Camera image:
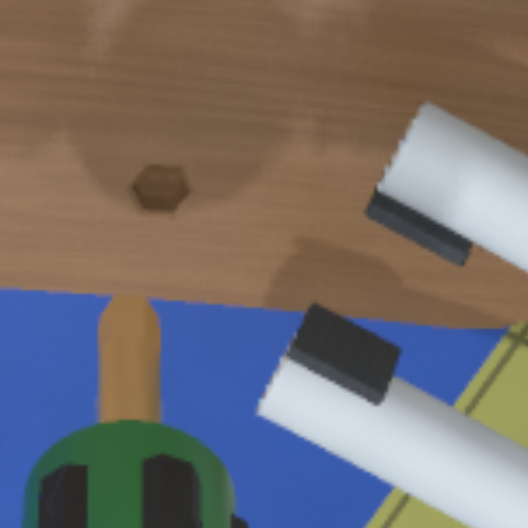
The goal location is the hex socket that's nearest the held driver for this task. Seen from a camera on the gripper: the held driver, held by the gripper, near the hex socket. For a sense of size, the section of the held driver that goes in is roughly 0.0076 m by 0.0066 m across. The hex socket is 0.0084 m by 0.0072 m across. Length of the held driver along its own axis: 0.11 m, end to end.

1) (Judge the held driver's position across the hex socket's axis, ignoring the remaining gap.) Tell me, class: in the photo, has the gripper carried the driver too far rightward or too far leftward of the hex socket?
It has carried it too far leftward.

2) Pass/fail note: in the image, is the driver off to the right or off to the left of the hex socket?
Off to the left

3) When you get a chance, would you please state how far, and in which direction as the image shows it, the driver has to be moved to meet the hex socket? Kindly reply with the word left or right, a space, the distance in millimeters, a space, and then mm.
right 5 mm

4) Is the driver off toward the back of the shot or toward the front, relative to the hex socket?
Toward the front
